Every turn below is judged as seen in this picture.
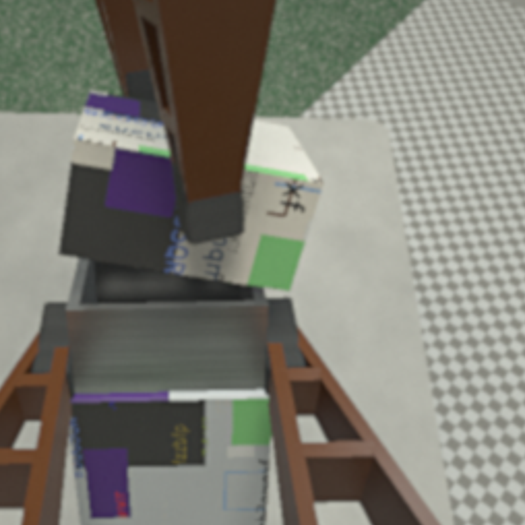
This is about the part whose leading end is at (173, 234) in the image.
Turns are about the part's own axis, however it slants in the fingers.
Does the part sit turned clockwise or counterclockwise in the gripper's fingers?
clockwise

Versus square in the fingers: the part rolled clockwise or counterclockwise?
clockwise
